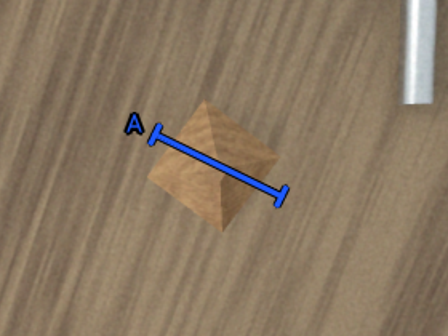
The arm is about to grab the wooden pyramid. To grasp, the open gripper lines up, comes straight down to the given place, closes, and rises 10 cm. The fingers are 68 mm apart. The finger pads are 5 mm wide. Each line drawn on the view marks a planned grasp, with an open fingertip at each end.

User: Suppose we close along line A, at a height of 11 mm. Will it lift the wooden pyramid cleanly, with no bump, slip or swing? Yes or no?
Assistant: No
